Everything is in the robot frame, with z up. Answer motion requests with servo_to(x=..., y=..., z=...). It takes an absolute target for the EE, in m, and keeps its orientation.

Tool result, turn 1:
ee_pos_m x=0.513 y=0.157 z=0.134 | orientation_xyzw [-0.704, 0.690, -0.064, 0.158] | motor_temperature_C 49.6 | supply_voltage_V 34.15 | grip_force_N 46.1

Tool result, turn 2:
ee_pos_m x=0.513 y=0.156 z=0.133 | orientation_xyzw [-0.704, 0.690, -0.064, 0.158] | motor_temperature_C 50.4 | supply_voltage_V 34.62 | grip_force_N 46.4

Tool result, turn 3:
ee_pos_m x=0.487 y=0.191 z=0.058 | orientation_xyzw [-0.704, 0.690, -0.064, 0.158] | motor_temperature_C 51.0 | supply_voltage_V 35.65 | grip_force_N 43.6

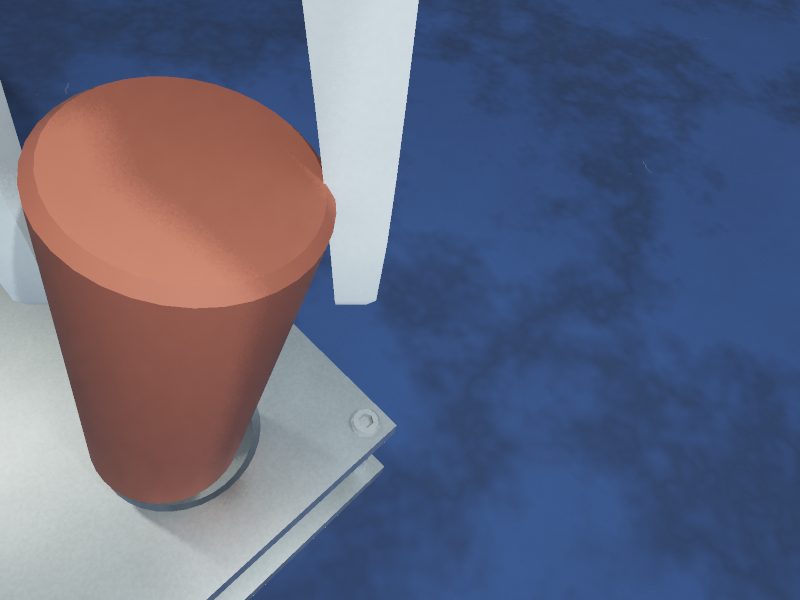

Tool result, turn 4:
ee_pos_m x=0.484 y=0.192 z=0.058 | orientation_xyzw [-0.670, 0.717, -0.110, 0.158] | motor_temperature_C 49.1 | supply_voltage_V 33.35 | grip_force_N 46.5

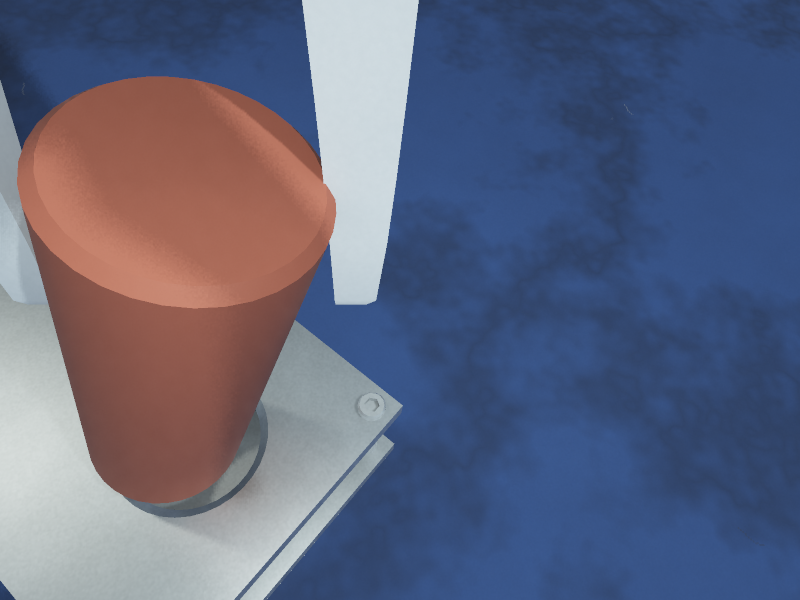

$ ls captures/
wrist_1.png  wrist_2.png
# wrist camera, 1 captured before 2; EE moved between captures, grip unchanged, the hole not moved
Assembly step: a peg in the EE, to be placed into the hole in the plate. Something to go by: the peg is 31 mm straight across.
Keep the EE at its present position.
servo_to(x=0.484, y=0.192, z=0.058)
